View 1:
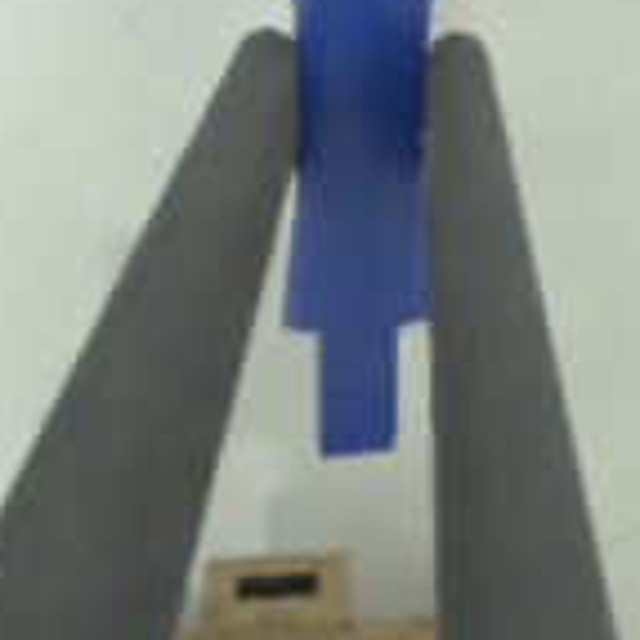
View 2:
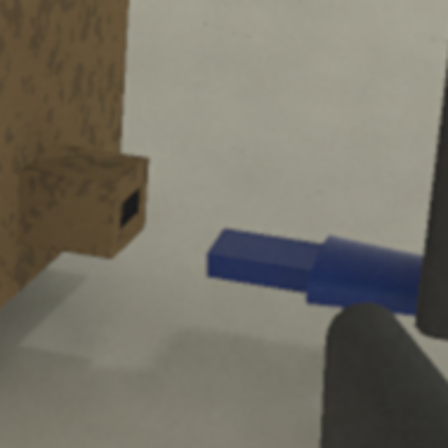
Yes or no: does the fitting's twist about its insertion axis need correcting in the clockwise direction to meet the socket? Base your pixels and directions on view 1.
Yes

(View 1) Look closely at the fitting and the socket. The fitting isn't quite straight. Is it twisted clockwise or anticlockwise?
anticlockwise

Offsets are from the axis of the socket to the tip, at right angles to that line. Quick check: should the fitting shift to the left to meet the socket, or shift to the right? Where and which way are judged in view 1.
It should shift to the left.

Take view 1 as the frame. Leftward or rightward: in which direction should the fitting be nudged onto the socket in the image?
Leftward

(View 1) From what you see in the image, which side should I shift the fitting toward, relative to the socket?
The left

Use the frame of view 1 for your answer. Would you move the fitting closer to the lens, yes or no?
Yes

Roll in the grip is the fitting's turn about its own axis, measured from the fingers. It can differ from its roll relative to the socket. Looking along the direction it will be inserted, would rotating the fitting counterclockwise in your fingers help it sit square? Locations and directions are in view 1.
No

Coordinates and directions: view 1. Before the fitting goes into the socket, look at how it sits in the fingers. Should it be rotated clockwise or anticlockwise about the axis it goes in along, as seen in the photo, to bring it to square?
It should be rotated clockwise.
